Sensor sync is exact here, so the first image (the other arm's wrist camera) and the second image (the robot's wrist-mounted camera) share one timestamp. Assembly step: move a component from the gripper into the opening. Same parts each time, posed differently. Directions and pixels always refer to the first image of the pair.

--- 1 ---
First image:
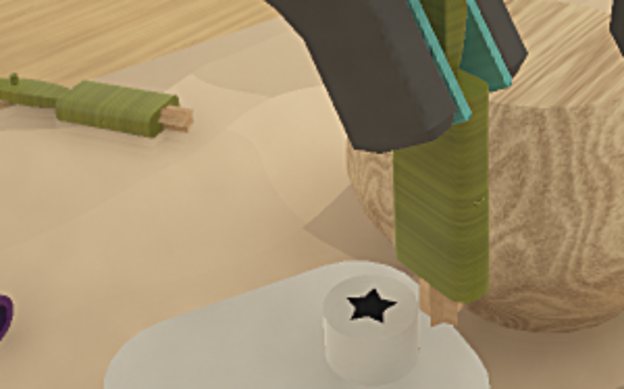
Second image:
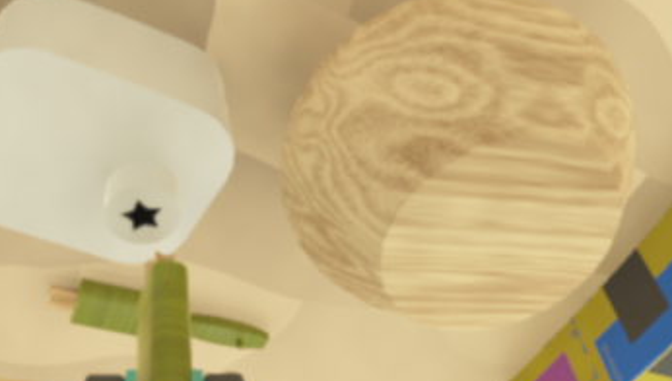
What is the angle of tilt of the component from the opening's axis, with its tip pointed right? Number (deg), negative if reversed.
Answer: 0

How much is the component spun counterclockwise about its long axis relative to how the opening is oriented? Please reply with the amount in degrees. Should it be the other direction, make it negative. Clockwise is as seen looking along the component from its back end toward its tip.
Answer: 12

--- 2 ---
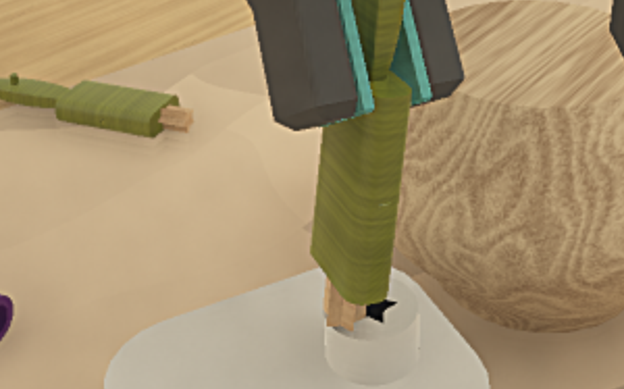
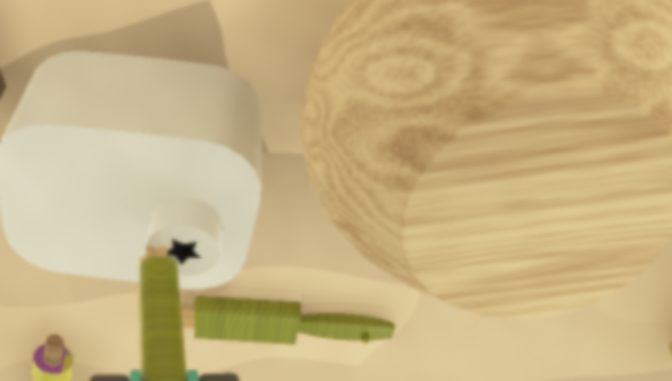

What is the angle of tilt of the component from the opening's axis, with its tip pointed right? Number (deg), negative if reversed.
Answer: -8

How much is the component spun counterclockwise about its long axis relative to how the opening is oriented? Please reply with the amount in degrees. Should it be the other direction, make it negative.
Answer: 1

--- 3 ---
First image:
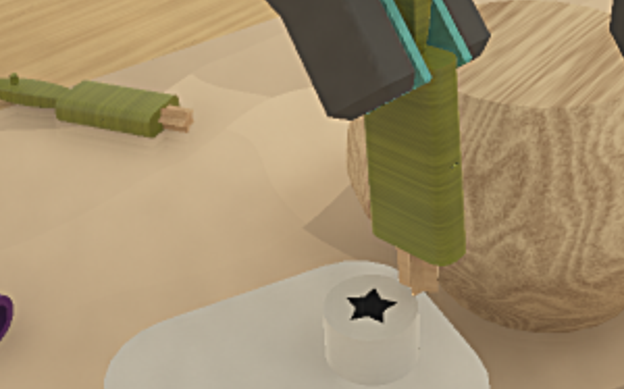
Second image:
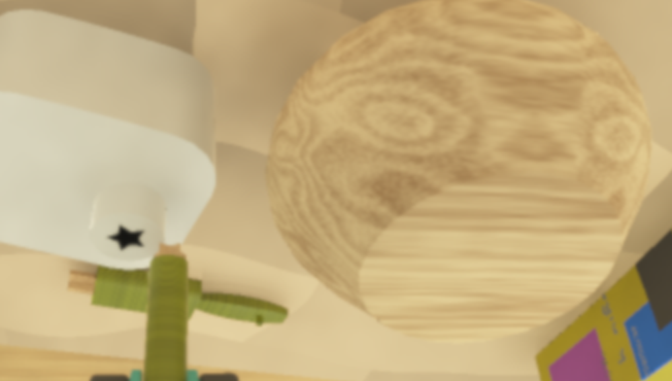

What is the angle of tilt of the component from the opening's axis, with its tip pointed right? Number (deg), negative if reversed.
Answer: 2

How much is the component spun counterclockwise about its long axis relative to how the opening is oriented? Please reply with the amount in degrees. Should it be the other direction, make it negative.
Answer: 20

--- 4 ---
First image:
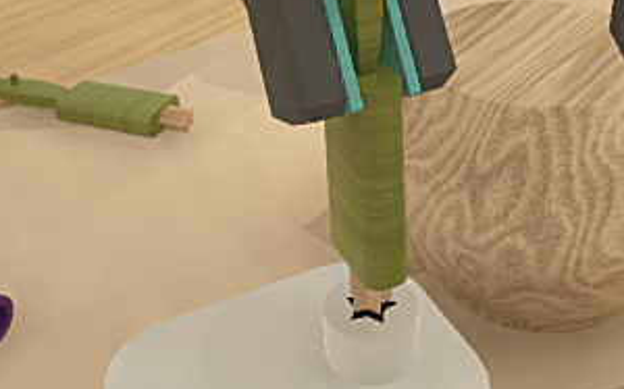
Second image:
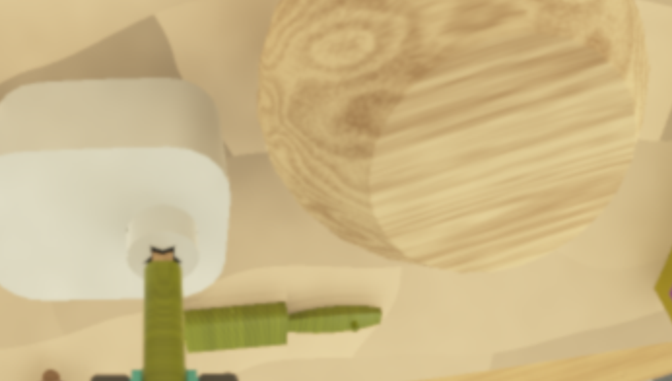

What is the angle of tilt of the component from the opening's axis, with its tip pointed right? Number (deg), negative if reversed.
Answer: 0

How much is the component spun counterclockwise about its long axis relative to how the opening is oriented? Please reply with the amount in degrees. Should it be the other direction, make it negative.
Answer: 0

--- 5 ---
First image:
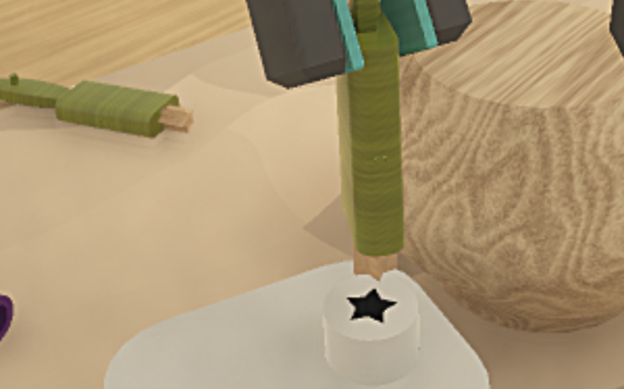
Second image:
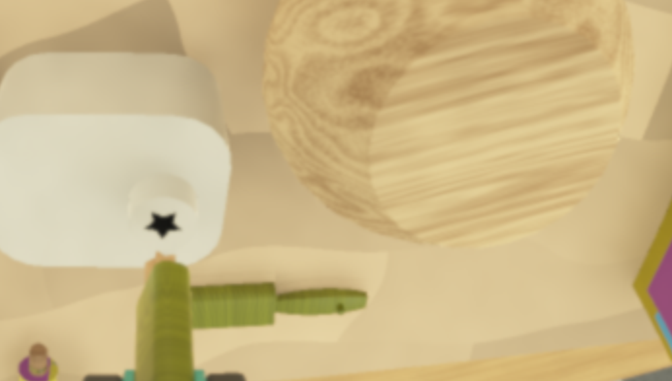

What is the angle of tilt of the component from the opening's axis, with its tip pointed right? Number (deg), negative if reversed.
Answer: 0

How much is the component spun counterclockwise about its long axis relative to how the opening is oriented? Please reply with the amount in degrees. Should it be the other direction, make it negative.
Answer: -15
